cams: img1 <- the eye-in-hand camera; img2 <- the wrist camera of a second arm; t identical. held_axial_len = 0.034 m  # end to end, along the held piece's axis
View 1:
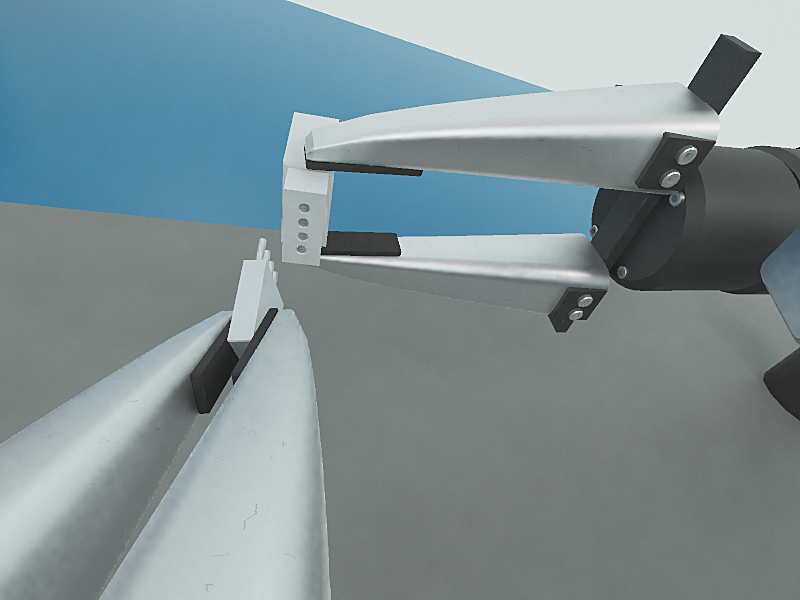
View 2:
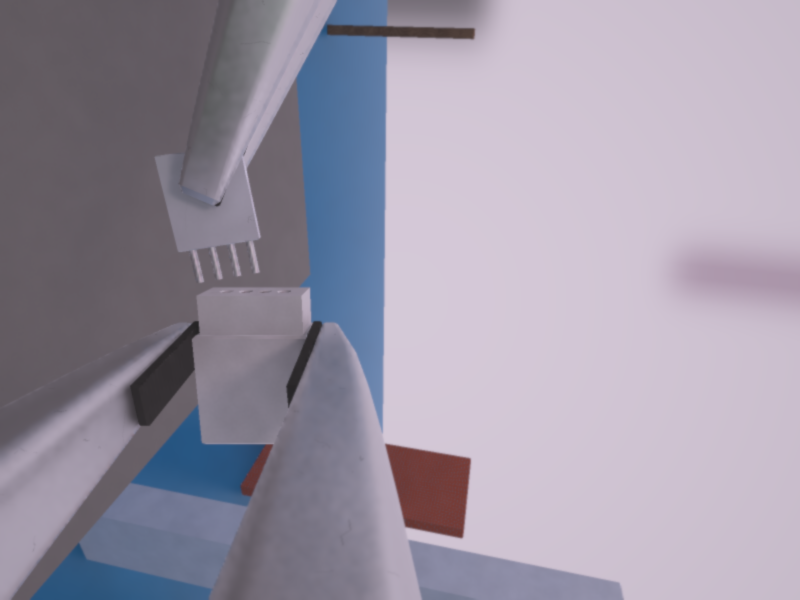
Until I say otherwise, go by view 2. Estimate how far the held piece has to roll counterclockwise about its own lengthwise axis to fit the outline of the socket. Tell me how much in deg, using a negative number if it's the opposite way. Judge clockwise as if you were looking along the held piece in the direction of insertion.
-12
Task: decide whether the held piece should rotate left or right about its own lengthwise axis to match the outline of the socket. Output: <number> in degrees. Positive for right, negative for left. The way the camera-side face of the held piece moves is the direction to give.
-12
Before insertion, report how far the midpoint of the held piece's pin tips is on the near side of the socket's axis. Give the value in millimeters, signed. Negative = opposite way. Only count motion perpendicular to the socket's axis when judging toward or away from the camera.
-11.8
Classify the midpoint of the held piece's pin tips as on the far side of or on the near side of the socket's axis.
far side
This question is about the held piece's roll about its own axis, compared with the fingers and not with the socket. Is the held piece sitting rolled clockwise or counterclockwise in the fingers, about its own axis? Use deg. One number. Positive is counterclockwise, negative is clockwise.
0
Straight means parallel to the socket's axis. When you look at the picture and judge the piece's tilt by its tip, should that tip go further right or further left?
The tip should go further left.
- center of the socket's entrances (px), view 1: [302, 230]
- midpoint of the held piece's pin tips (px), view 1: [269, 257]
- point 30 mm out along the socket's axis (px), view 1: [291, 308]
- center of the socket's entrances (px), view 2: [255, 291]
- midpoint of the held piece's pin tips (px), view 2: [228, 277]
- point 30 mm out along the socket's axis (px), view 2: [247, 174]
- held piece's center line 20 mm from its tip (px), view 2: [212, 205]
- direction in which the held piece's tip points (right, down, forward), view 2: [0.14, 0.96, 0.22]
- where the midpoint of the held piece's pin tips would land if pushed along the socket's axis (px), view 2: [228, 285]
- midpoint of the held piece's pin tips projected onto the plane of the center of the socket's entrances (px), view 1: [270, 252]
